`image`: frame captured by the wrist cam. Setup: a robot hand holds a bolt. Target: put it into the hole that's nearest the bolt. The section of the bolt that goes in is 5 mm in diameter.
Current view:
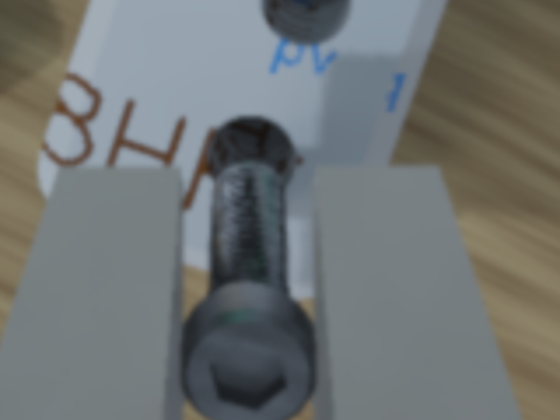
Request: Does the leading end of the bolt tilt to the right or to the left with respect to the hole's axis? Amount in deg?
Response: 6° left

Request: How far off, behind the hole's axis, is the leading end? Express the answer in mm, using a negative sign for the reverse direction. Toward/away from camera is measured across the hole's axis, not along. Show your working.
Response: Leading end at (248, 194), hole at (251, 159)
Gap along the axis ≈ 2.5 mm
Pushed straight in, it lands at (251, 183)
Its miss has a component of 23.5 px away from the viewer
Scale that way ≈ 14.47 px/mm
Offset = 23.5 / 14.47 = 1.6 mm
So: 1.6

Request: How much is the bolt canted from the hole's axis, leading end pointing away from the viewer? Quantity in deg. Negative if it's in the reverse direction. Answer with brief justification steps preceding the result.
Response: If it were straight, the bolt would be seen about 18° from end-on
It's seen about 26° from end-on
Its back end leans 26 - 18 = 8° away from the viewer, so its leading end points toward the viewer
So: -8
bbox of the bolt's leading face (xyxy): [212, 161, 284, 227]
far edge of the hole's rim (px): (240, 201)
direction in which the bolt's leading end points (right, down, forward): [0.00, -0.27, 0.96]
